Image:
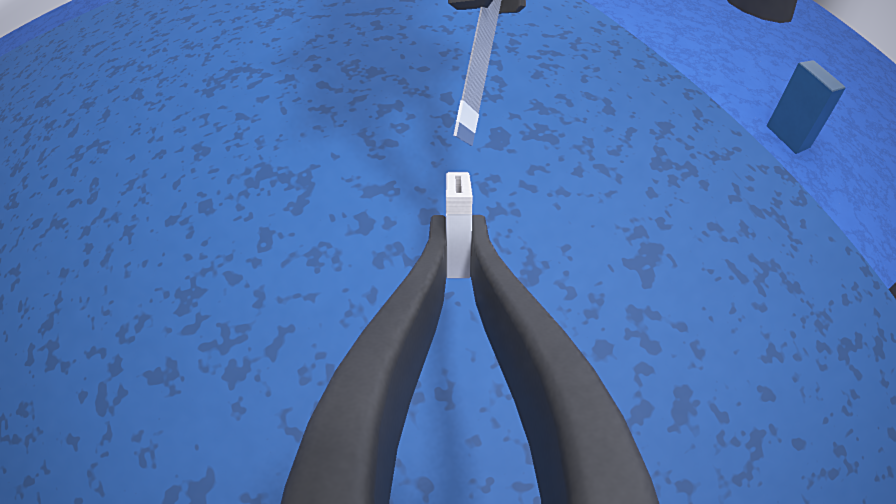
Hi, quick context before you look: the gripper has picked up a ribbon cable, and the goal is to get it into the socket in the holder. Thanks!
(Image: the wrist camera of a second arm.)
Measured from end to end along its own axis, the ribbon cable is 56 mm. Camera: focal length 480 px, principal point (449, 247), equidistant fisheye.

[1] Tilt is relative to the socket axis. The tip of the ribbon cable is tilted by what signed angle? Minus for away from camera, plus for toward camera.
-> +19°
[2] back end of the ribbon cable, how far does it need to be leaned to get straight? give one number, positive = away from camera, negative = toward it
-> -19°
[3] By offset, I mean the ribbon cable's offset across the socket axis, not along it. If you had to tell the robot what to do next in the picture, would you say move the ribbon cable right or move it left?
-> I'd say move it left.
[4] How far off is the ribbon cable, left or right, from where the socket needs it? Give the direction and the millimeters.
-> 1.3 mm right
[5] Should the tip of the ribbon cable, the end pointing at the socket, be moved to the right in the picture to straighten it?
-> Yes
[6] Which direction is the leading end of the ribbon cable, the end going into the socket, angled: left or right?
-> left
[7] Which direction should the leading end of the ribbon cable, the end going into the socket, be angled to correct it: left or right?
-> right
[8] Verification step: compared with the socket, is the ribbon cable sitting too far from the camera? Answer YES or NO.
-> YES
